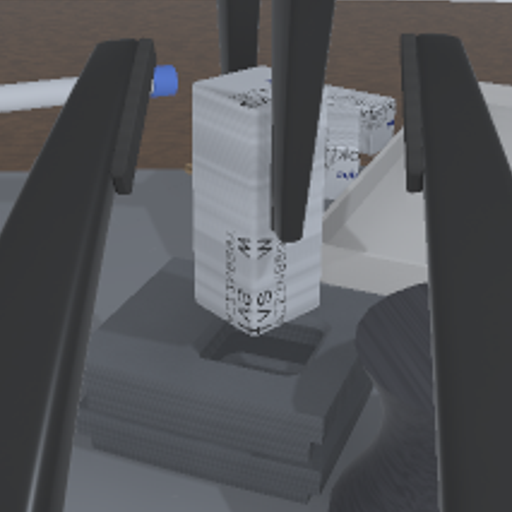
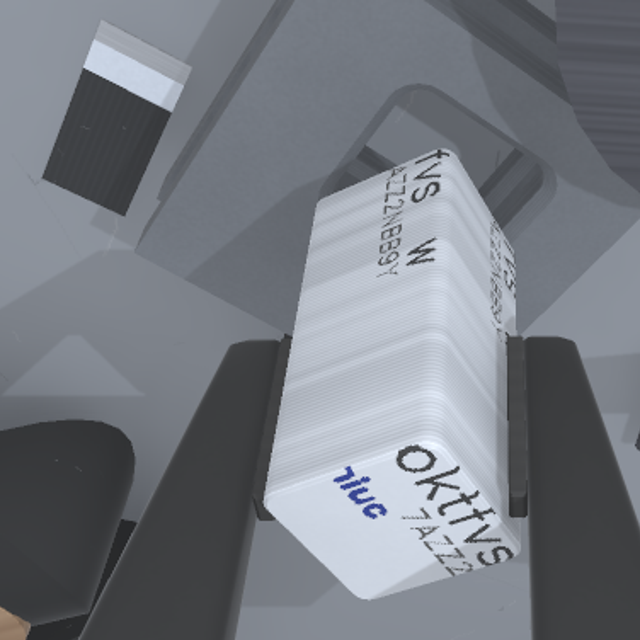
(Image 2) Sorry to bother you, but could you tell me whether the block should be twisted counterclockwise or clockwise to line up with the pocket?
Counterclockwise

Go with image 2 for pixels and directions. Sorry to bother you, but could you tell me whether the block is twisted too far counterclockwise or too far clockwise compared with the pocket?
Clockwise

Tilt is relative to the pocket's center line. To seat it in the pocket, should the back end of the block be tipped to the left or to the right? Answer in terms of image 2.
left

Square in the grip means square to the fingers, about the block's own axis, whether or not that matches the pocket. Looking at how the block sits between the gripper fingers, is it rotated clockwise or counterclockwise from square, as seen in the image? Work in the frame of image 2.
Counterclockwise

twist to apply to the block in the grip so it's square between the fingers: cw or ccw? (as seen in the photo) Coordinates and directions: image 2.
cw

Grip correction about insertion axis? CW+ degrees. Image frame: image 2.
+25°

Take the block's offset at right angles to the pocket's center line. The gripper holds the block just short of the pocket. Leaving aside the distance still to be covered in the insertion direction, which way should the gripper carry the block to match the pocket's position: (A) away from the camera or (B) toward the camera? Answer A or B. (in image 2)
B

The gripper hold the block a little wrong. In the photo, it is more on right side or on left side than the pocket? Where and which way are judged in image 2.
Left side

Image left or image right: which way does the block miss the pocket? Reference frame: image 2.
Image left

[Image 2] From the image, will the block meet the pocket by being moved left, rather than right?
No
